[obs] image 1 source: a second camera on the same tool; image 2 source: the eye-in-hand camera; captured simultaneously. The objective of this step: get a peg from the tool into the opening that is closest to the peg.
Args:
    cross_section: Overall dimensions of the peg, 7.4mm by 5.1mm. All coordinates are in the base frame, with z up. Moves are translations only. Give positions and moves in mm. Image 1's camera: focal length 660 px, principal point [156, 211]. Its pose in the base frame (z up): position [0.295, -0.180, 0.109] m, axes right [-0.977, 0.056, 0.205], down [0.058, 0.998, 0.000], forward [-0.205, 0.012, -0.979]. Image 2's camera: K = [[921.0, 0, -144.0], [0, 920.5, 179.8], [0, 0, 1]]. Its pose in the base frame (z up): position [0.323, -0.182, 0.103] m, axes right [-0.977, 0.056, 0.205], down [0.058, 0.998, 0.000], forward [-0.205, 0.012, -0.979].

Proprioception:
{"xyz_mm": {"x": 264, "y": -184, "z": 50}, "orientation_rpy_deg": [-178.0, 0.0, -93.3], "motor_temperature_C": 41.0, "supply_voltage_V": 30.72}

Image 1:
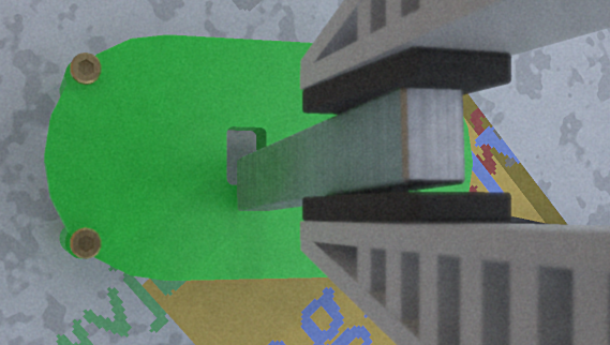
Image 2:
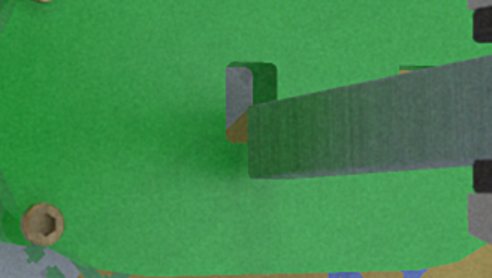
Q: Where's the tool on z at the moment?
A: 50 mm

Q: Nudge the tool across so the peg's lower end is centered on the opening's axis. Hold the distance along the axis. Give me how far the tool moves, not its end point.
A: {"x": 0, "y": -4, "z": 0}

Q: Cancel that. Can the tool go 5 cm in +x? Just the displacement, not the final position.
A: {"x": 50, "y": 0, "z": 0}
